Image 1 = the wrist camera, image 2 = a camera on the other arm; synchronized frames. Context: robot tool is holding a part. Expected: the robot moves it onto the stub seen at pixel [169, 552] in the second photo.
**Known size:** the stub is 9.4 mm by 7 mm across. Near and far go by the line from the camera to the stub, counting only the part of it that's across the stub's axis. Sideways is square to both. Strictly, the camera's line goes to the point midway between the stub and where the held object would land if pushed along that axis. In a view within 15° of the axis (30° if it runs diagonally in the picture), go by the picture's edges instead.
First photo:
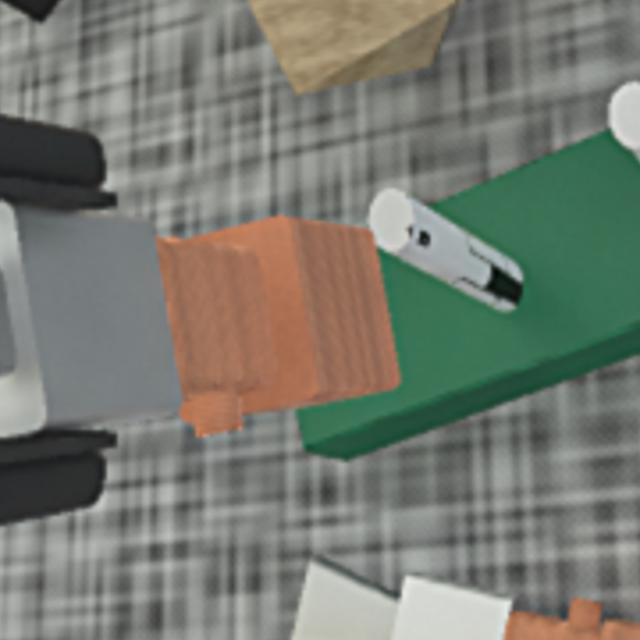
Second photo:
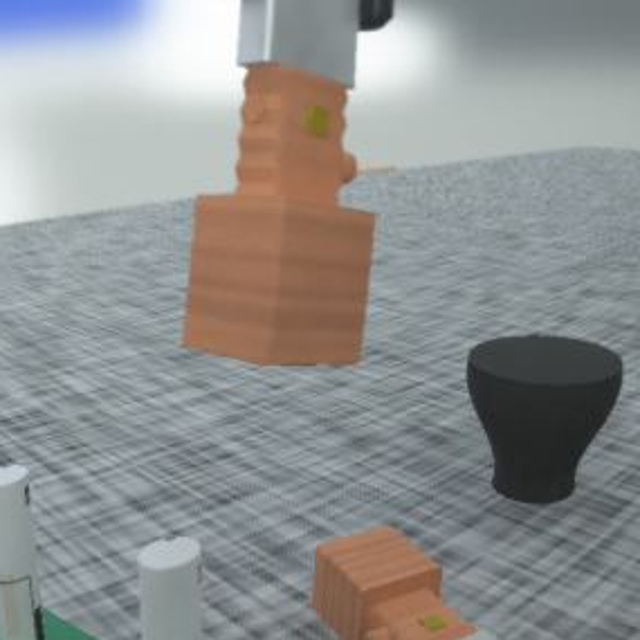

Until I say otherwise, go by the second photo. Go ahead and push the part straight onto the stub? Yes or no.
No. Tilt the part's rear end 8° left and 10° closer to the camera, pivoting on its leading end. Twist it 9° counterclockwise, as seen from its rear end. Move the part 14 mm left and 14 mm closer to the camera. Then slide it straight on.
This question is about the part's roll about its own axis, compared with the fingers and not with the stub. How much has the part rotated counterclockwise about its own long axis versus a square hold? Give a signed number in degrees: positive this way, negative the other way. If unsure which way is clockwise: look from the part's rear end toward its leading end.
11
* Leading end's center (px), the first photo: (324, 320)
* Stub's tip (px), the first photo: (391, 219)
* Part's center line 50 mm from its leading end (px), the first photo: (55, 320)
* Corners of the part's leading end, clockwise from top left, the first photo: (249, 256), (373, 225), (402, 387), (277, 412)
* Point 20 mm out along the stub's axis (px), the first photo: (314, 175)
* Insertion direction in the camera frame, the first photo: [0.41, 0.21, 0.89]
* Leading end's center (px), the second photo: (271, 355)
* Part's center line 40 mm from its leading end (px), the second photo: (298, 64)
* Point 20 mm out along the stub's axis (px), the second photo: (164, 411)
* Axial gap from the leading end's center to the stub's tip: 22 mm
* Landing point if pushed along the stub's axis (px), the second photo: (271, 501)
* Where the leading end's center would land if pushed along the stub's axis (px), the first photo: (411, 355)
